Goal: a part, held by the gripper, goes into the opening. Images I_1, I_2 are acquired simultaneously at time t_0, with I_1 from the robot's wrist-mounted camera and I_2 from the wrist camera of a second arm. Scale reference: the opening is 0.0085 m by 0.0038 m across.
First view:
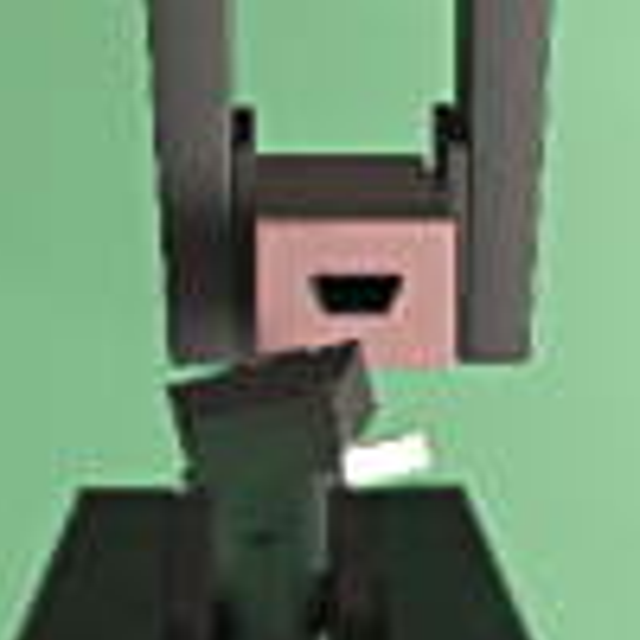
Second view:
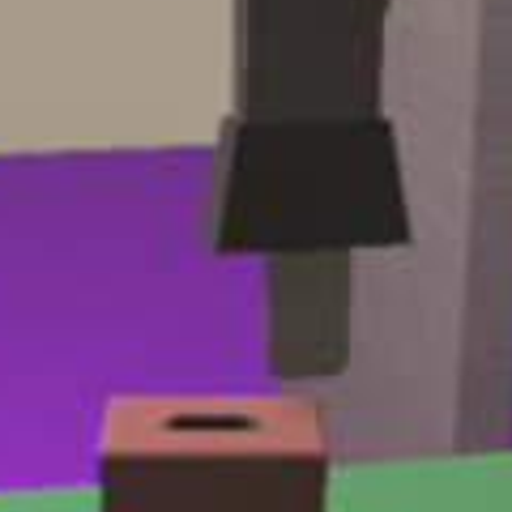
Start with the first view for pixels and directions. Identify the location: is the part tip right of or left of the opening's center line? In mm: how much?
8 mm left

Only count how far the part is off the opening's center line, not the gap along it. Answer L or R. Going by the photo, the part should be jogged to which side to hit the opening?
R

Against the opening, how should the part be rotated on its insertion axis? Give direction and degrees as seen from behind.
Clockwise 13°

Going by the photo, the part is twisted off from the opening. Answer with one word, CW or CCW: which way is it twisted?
CCW

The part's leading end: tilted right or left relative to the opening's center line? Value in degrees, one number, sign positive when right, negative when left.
0

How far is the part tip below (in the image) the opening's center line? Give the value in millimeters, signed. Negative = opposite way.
6

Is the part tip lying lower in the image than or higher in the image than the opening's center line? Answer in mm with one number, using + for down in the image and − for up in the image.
6
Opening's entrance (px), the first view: (355, 295)
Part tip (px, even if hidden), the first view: (271, 366)
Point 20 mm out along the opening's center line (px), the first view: (364, 342)
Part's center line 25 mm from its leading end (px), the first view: (271, 435)
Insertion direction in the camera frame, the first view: [0.01, -0.15, 0.99]
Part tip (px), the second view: (302, 374)
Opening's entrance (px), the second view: (213, 421)
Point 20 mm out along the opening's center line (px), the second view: (213, 192)
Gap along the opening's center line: 2 mm
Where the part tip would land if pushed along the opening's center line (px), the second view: (301, 398)
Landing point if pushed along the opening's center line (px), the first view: (271, 361)

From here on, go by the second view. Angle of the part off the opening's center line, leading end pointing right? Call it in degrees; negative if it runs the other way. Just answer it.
0
